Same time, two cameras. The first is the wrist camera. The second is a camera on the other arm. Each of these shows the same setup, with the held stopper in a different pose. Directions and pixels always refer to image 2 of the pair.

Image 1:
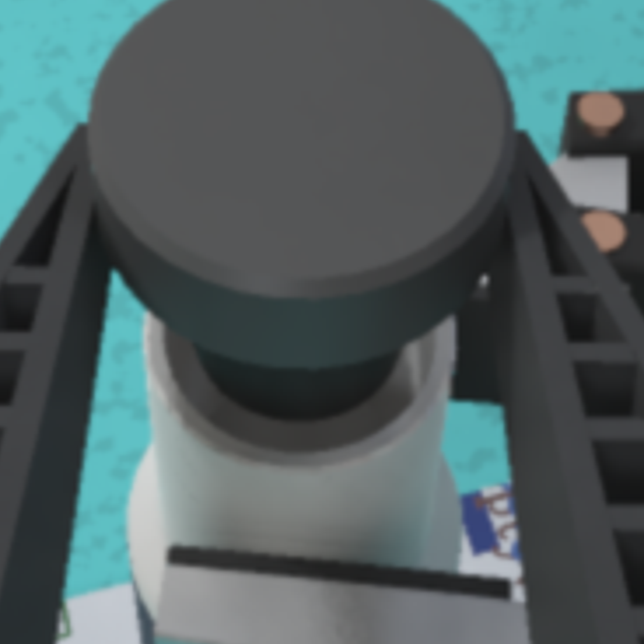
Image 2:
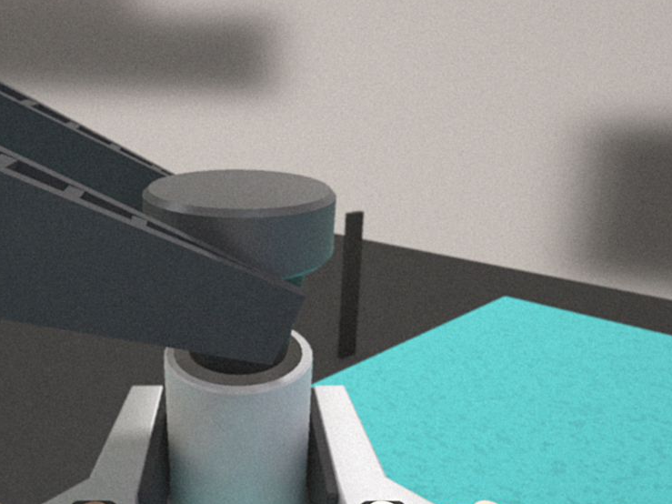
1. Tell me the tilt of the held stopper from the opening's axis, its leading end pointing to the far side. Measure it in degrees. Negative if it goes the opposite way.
0
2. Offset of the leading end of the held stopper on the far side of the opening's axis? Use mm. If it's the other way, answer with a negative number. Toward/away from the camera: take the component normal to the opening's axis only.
0.1
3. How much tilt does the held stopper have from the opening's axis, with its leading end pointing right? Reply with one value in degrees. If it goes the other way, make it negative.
-1
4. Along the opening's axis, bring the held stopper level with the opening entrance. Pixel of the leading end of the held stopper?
(237, 349)
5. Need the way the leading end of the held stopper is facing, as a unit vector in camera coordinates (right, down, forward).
[-0.01, 0.95, 0.32]

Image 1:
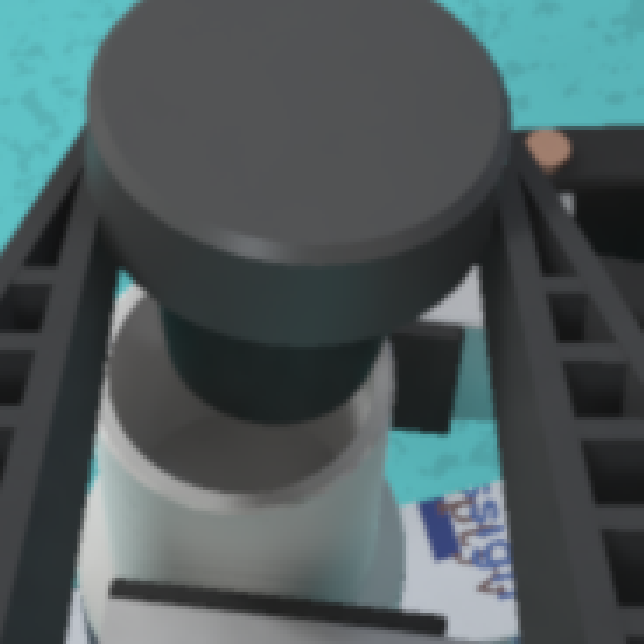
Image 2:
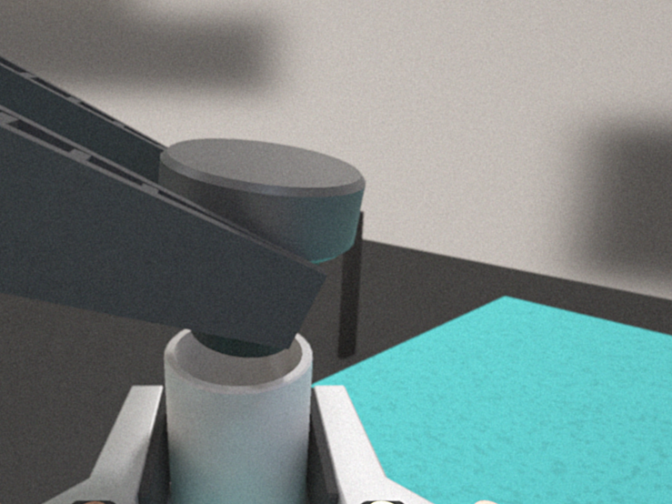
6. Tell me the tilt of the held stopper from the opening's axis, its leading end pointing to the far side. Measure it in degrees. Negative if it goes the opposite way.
3
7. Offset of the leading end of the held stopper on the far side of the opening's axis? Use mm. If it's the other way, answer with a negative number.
-2.5
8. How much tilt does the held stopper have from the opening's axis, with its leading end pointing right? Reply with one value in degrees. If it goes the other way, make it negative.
-7
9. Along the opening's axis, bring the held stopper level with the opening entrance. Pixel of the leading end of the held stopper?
(240, 356)
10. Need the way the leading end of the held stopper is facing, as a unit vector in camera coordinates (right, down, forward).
[-0.12, 0.92, 0.37]

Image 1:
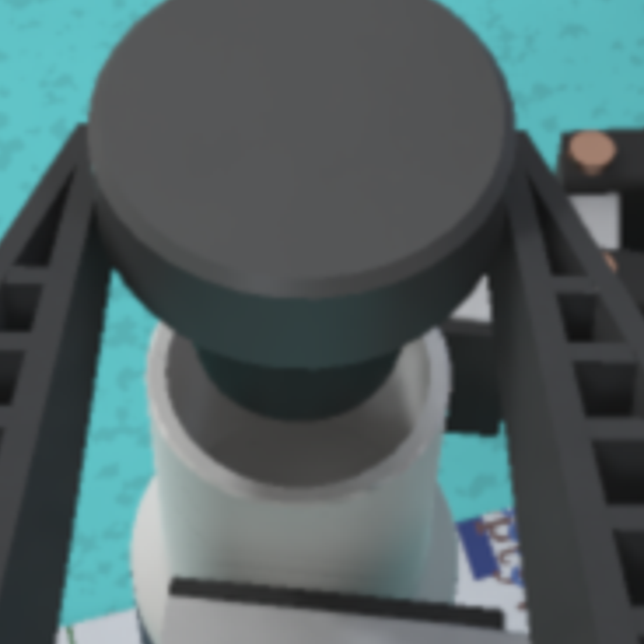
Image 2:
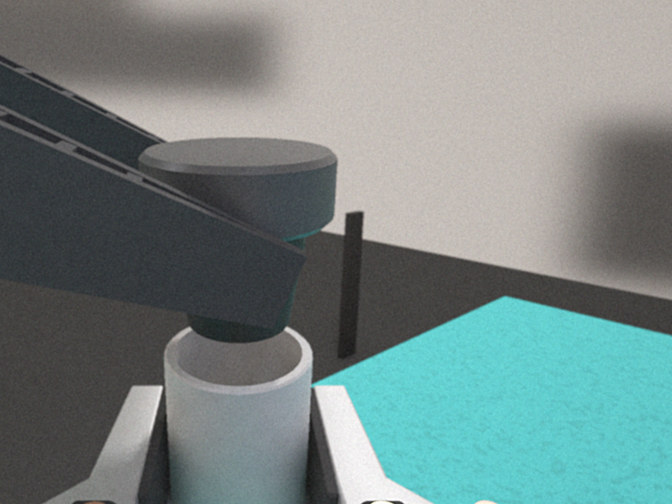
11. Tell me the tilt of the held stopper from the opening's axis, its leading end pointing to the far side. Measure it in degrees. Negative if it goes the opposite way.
0
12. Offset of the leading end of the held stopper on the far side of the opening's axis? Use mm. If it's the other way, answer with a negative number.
0.0
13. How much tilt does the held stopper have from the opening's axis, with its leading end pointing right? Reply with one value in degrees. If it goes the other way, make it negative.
0
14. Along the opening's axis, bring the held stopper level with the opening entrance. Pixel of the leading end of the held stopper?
(238, 349)
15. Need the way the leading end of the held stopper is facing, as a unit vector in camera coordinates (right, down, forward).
[0.00, 0.95, 0.32]

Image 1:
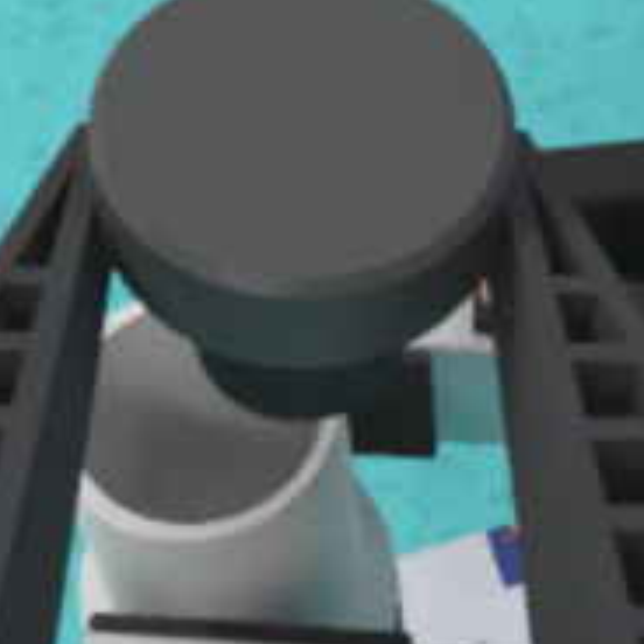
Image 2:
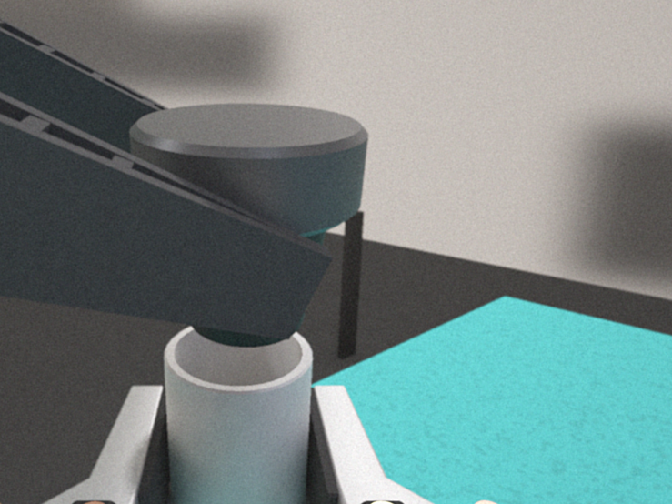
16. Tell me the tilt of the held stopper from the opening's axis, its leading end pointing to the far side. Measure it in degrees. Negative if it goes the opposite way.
5
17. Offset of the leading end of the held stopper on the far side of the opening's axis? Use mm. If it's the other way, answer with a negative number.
-10.3
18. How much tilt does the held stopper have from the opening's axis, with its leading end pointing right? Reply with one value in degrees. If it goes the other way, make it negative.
-1
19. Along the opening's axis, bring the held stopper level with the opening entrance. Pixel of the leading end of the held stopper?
(245, 381)
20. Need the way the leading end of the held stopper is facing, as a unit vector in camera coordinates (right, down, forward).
[-0.01, 0.91, 0.40]

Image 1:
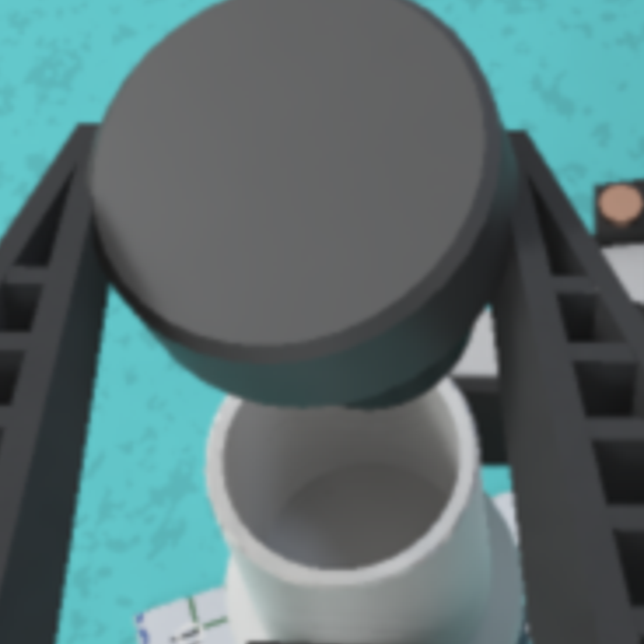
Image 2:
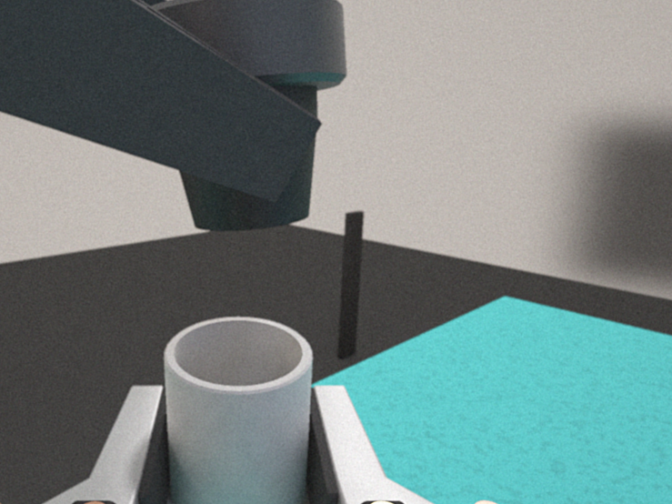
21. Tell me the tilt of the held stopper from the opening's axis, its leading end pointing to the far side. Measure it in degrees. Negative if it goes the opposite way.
-7
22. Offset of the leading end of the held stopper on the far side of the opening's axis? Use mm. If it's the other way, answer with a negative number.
-5.5
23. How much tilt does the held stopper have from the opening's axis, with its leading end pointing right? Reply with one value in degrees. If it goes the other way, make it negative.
6
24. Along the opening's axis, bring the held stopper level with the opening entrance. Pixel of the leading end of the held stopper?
(250, 365)
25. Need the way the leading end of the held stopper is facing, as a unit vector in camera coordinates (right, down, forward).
[0.10, 0.98, 0.20]
